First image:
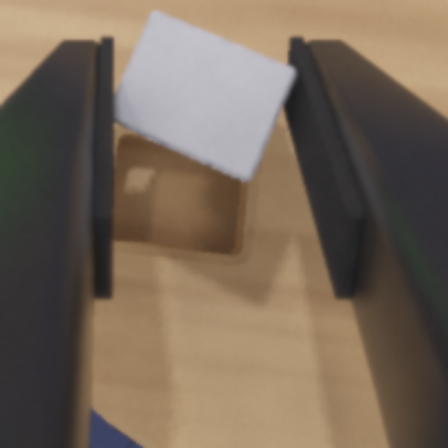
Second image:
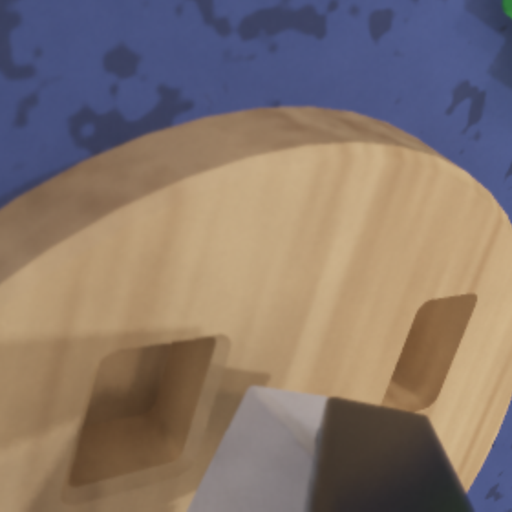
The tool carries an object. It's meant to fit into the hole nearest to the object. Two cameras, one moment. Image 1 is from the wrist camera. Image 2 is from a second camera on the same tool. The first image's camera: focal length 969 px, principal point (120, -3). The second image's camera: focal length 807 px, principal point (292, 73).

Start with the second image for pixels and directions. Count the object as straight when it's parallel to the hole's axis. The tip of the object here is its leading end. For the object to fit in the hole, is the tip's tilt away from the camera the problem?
Yes

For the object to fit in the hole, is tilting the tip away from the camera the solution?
No

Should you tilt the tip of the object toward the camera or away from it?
toward

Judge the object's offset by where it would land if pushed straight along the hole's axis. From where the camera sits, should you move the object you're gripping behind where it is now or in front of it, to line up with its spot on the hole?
In front

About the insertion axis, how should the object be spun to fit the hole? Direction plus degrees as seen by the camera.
CCW 17°

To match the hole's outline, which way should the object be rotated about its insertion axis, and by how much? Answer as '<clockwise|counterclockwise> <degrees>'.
counterclockwise 17

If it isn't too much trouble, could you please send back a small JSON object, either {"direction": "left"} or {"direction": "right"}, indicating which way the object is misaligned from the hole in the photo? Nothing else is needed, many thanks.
{"direction": "right"}

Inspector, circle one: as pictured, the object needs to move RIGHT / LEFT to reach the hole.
Left

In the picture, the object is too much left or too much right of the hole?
Too much right

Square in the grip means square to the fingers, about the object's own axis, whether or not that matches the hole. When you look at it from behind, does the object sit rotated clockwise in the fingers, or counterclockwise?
clockwise

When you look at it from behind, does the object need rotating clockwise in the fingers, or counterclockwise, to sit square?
counterclockwise

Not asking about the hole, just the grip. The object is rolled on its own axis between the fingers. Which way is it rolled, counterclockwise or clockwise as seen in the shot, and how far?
Clockwise, 24°

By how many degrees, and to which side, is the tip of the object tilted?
3° to the left

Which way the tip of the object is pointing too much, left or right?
It points too much to the left.
